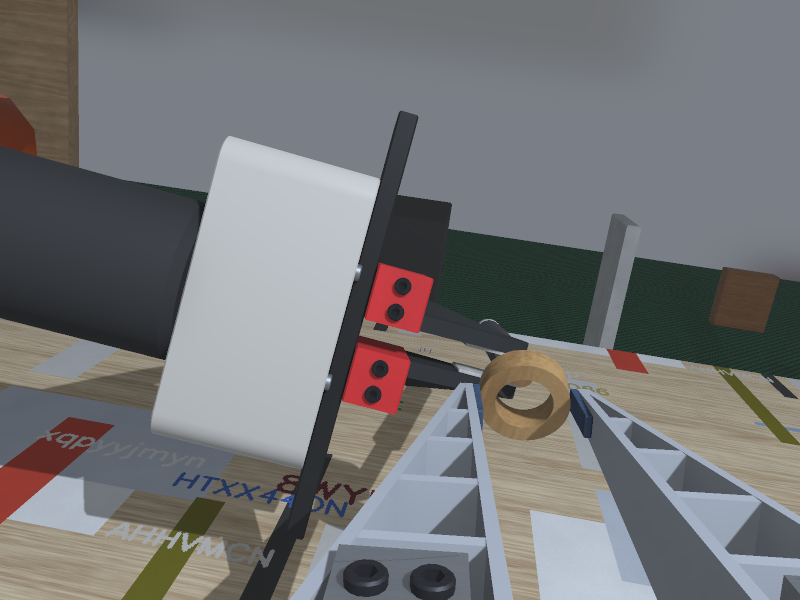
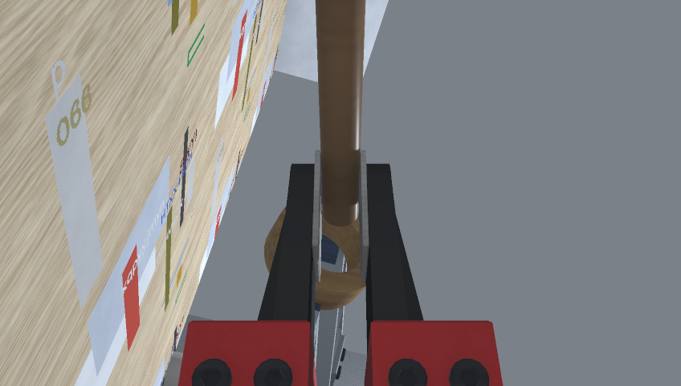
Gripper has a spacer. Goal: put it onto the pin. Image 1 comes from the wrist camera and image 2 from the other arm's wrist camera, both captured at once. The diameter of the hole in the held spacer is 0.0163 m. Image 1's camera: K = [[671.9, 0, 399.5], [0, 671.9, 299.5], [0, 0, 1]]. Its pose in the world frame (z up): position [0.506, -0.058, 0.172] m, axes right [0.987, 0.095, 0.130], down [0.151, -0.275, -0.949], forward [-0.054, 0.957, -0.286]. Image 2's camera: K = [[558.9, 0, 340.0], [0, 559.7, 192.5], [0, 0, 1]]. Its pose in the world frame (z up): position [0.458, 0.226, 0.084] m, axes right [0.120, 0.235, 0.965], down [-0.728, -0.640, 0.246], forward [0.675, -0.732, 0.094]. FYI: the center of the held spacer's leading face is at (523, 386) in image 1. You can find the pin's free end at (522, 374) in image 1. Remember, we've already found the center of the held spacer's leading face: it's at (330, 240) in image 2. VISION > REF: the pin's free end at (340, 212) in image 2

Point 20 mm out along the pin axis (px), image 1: (530, 386)
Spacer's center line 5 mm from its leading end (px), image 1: (523, 396)
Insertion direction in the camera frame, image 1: [0.06, -0.04, 1.00]
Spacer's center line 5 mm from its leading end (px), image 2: (321, 252)
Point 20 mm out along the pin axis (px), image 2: (340, 267)
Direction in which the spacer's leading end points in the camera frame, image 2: [0.42, -0.59, -0.69]
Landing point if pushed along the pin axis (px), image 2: (330, 213)
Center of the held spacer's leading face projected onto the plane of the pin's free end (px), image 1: (519, 381)
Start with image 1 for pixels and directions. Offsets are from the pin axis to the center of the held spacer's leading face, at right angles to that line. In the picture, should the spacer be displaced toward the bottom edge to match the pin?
No
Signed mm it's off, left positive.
0.8 mm
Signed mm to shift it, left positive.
-0.8 mm
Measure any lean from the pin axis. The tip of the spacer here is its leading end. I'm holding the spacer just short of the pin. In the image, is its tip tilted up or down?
Up
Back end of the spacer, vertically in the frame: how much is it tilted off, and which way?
24.2°, down
